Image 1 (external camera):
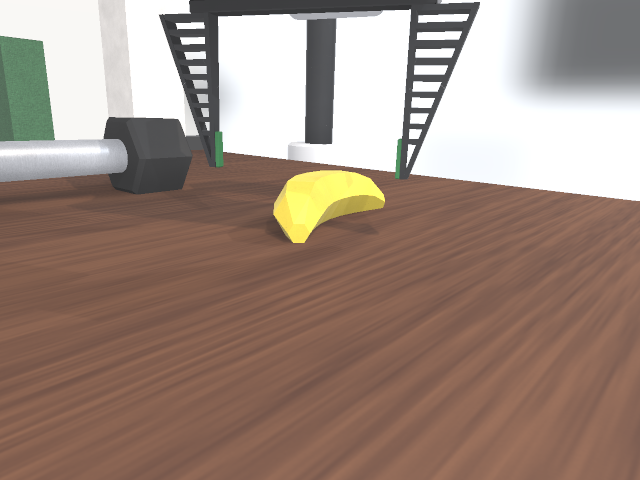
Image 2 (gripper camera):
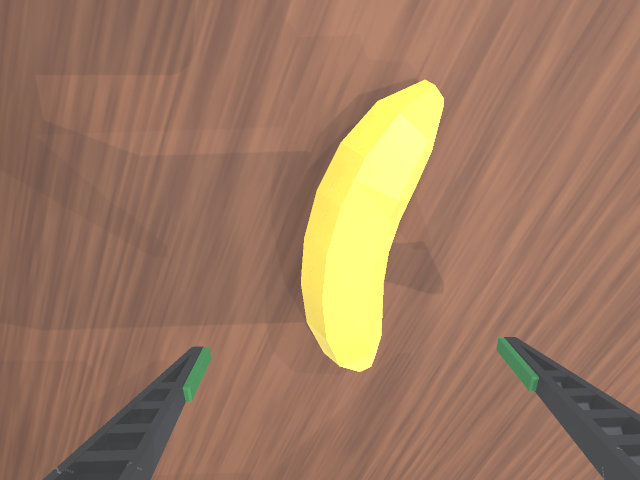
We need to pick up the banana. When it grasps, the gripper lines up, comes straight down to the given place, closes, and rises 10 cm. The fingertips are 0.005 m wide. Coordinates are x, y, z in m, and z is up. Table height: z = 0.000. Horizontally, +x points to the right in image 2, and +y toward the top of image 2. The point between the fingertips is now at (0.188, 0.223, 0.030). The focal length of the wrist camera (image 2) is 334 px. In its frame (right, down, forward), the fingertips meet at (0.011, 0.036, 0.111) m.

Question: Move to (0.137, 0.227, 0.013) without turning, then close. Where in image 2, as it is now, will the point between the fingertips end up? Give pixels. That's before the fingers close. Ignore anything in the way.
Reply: (213, 310)

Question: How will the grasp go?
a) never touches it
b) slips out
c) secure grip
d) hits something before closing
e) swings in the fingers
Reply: d

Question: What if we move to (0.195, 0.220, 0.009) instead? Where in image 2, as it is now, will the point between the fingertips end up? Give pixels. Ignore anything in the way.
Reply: (367, 320)

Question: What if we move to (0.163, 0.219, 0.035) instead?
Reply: (277, 368)

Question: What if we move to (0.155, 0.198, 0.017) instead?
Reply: (265, 378)
